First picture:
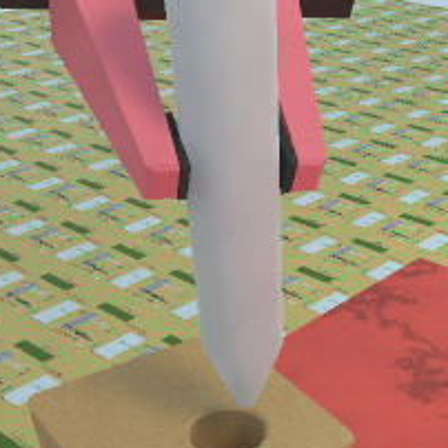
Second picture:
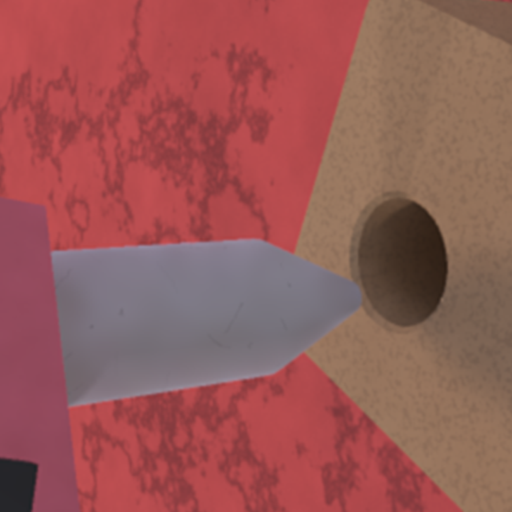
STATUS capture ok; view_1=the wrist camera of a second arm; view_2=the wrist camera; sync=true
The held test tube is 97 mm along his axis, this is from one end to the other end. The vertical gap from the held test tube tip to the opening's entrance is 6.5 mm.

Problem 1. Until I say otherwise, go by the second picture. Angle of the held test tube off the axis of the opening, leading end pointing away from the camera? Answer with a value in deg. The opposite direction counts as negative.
0.0
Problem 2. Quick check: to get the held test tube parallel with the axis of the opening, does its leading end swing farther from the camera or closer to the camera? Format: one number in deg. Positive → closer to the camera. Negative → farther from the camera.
0.0
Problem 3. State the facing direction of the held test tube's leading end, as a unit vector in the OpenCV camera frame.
[0.81, -0.03, 0.58]
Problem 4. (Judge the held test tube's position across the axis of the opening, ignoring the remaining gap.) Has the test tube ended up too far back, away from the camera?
Yes
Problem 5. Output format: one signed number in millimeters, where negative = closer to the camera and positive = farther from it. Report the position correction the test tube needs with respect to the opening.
-3.7
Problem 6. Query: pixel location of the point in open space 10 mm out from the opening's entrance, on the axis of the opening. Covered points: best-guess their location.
(346, 266)
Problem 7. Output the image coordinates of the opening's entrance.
(395, 262)
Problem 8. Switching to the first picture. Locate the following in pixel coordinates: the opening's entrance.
(227, 429)
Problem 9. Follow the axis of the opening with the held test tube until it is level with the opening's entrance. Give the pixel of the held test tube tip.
(247, 422)
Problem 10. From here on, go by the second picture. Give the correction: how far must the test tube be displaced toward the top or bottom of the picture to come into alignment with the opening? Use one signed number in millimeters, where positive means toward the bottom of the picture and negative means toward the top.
-4.5 mm
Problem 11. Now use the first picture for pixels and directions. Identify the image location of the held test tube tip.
(246, 401)
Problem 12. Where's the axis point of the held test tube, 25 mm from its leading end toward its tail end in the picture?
(240, 312)
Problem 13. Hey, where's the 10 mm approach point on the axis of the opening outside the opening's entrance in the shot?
(224, 397)
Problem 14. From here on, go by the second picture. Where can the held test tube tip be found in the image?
(351, 296)
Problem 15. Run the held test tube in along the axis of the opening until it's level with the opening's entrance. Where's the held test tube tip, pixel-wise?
(382, 293)
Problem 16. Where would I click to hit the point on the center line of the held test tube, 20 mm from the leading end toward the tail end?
(243, 308)
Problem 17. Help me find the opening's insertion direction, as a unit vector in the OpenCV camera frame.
[0.81, -0.03, 0.58]
